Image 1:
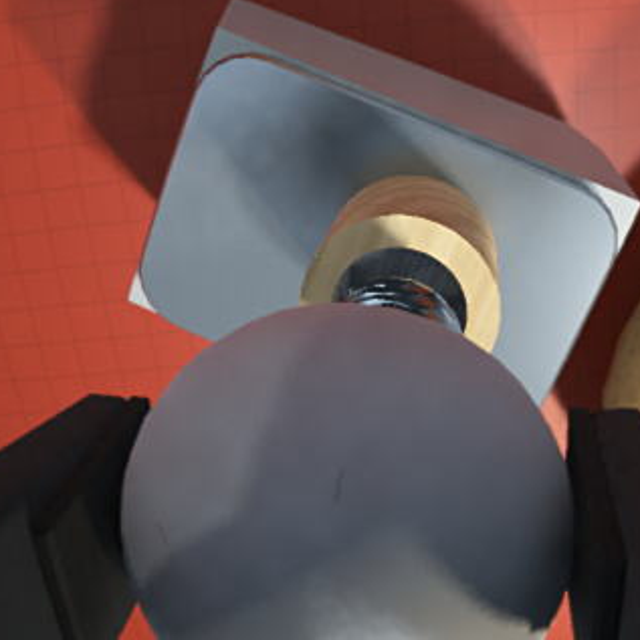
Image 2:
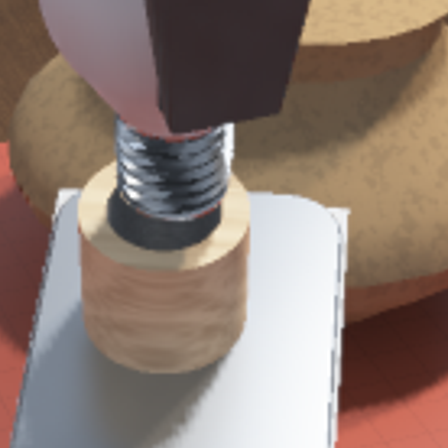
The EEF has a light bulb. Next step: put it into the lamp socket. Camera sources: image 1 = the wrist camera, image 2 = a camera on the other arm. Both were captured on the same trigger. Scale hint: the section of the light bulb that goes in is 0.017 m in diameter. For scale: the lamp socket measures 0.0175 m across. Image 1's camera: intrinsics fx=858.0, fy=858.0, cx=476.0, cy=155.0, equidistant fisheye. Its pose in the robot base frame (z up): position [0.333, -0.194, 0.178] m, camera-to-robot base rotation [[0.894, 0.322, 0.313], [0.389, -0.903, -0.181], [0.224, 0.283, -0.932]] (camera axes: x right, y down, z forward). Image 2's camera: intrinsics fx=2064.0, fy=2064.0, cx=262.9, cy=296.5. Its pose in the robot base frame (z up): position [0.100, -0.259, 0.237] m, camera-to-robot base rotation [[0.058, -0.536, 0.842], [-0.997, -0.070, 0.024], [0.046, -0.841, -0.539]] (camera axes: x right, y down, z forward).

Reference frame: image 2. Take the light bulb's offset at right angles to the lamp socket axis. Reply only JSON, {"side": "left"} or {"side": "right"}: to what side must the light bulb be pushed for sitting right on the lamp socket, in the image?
{"side": "left"}
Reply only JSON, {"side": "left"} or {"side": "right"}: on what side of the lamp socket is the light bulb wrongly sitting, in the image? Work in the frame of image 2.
{"side": "right"}
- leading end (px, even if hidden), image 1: (393, 338)
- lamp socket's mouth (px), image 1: (399, 312)
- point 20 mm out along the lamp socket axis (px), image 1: (382, 382)
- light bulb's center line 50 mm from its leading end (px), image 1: (325, 615)
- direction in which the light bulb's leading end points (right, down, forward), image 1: [0.01, -0.20, 0.98]
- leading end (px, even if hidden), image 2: (173, 183)
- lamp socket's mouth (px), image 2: (164, 209)
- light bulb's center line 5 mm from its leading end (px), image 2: (173, 158)
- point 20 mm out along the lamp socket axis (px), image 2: (163, 108)
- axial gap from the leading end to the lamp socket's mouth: 5.2 mm
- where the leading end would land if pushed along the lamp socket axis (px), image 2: (173, 208)
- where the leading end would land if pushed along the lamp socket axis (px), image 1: (397, 322)
